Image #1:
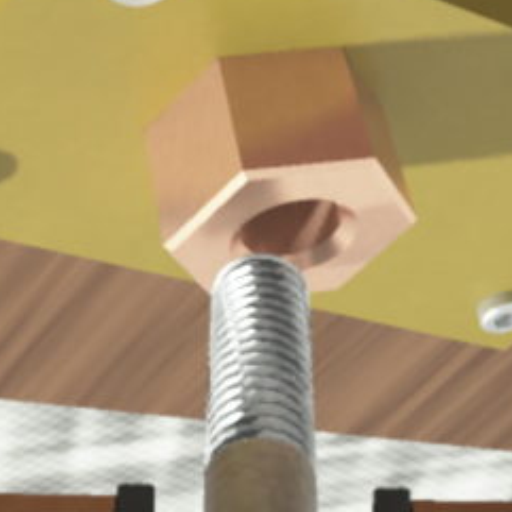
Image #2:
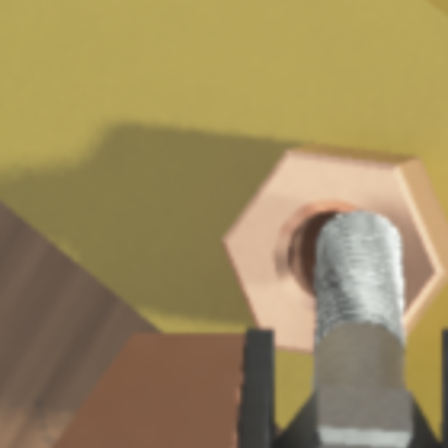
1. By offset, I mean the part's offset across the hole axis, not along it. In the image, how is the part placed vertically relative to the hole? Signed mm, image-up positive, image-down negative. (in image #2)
+1.1 mm
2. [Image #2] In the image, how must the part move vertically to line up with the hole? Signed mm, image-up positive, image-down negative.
-1.1 mm
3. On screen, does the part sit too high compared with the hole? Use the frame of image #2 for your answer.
Yes
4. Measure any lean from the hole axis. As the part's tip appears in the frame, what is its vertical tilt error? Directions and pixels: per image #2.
Tip tilted up
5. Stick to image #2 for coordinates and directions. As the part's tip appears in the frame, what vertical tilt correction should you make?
Tip tilted down
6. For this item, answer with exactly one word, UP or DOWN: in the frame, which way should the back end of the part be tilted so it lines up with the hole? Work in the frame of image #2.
UP
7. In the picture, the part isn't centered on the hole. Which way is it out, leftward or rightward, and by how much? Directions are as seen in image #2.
Rightward, 2.6 mm
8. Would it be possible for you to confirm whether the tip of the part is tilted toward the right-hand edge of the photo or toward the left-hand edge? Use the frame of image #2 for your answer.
It is tilted toward the left-hand edge.
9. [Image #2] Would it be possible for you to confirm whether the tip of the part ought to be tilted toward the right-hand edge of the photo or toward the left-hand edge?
It ought to be tilted toward the right-hand edge.
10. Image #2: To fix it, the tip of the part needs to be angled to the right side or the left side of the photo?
It needs to be angled to the right side.
